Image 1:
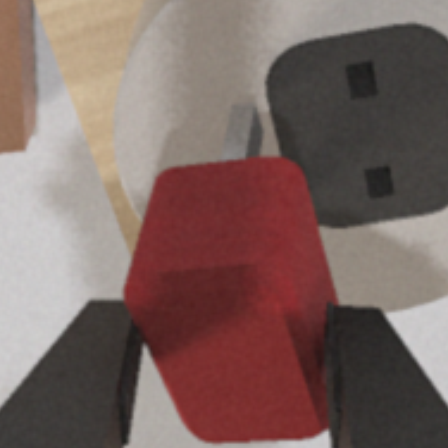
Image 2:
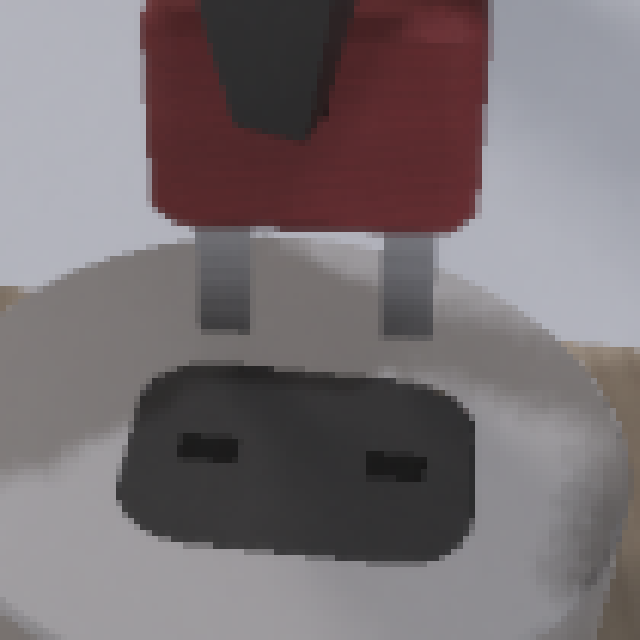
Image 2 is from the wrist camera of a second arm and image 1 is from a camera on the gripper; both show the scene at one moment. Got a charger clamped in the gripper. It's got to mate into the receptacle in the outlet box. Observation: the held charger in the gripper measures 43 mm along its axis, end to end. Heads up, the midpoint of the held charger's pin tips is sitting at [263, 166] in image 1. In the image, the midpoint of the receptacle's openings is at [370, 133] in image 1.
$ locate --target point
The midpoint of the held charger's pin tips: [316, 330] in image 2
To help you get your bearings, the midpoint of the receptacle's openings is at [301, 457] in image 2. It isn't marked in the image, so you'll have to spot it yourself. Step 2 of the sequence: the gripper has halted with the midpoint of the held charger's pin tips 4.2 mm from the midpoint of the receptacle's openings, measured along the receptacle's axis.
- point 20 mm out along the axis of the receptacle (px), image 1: [383, 205]
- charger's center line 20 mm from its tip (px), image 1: [250, 249]
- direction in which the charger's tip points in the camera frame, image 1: [0.11, -0.61, 0.78]
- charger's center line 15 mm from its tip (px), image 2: [317, 219]
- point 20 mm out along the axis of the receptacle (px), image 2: [311, 318]
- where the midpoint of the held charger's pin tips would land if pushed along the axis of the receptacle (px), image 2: [314, 357]
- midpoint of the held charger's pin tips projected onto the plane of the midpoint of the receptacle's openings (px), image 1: [263, 152]
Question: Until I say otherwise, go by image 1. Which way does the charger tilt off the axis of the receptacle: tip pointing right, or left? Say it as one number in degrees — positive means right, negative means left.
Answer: 6
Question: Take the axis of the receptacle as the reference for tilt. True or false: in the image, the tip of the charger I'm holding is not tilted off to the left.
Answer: True
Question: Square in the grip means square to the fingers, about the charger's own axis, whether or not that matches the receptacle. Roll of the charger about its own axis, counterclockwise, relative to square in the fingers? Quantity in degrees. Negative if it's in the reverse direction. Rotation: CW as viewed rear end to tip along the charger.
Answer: 15
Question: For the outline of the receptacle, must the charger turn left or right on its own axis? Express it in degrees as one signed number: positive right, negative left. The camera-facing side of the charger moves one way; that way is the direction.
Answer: 1
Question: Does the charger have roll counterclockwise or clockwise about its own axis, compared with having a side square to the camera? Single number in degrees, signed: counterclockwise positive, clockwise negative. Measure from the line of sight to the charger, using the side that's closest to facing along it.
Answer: 20
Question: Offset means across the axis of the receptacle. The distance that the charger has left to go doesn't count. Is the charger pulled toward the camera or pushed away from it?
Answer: pushed
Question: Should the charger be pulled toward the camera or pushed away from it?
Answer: pulled
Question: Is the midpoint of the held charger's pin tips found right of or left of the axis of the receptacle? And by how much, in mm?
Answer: left, 19.1 mm
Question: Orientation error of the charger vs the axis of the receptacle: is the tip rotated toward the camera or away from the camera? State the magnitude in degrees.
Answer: toward, 4 degrees
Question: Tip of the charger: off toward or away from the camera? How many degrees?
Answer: Toward, 4°
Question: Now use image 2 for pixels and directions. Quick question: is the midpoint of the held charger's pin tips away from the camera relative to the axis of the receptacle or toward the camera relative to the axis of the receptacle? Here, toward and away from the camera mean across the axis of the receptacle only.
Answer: away
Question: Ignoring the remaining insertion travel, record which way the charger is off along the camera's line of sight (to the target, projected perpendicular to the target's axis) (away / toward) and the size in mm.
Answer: Away, 19.2 mm
